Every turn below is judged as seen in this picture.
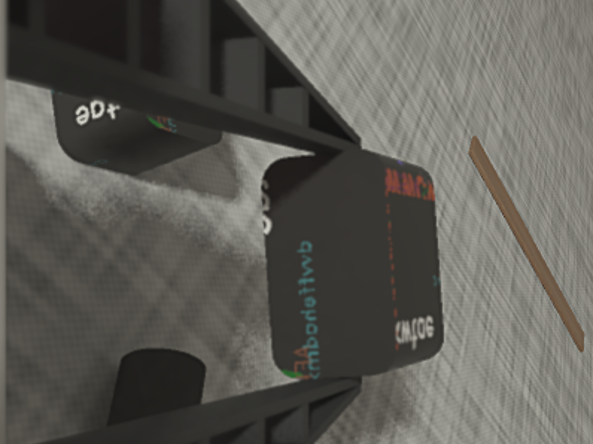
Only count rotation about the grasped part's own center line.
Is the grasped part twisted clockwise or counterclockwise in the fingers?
Counterclockwise
